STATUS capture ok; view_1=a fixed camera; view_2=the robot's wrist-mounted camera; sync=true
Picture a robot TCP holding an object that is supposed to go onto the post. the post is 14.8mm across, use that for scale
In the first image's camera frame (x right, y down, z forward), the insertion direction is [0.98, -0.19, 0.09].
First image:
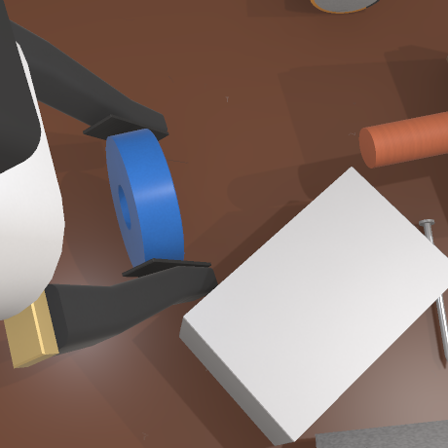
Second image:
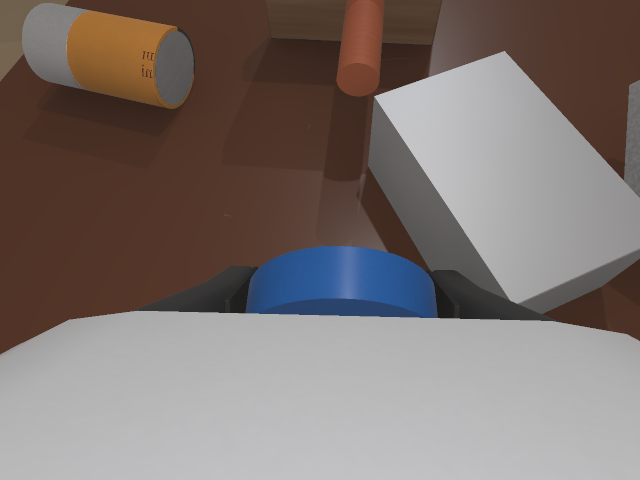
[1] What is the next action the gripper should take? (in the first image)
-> Tilt the object's rear end 2° toward the top of the picture and 6° away from the viewer, pivoting on its leading end. Shift the object 3.4 mm toward the top of the picture and 7.4 mm toward the viewer. Then slide it straight on.
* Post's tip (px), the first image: [367, 148]
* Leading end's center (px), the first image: [161, 198]
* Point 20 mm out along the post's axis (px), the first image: [313, 158]
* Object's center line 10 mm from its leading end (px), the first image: [134, 204]
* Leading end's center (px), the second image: [341, 293]
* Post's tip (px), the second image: [357, 80]
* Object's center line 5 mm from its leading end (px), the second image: [340, 310]
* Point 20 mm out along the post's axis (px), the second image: [353, 124]
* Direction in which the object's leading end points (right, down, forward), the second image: [0.04, -0.84, 0.55]
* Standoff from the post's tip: 75.6 mm
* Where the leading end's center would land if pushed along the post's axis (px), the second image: [359, 97]
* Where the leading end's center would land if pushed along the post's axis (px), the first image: [362, 158]
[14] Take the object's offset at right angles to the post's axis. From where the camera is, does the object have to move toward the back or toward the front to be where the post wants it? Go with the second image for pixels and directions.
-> front
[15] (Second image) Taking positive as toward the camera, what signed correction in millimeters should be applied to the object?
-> +8.1 mm
